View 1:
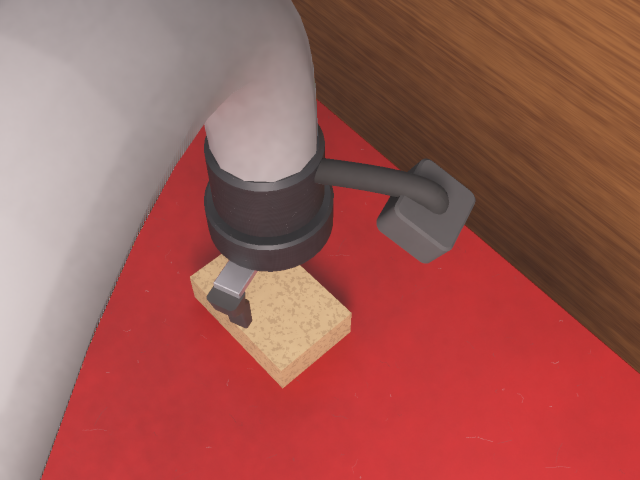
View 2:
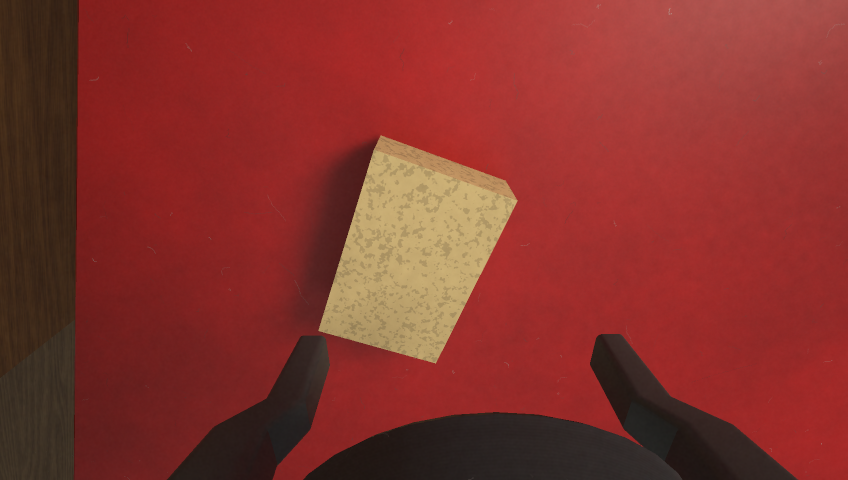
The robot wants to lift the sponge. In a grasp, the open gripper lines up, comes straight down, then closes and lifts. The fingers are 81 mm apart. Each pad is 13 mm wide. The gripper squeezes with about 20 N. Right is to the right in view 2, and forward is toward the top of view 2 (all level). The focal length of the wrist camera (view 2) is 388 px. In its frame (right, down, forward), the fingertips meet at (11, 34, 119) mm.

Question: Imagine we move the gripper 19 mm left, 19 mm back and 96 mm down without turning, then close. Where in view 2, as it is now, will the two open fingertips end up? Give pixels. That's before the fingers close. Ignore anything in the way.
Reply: (336, 254) and (484, 253)

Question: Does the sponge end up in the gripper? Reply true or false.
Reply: true
